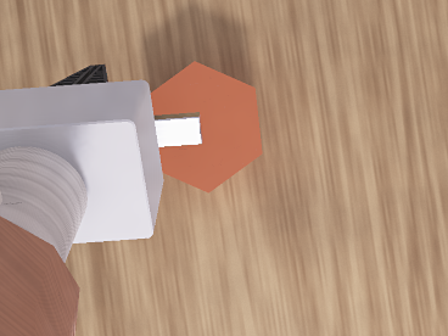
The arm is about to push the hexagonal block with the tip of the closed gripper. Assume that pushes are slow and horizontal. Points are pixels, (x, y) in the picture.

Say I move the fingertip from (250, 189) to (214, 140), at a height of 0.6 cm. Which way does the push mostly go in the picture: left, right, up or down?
up

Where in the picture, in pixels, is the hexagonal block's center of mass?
(204, 127)

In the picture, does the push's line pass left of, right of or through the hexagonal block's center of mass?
Through it

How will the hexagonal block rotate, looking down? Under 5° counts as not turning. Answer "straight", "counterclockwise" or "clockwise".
straight
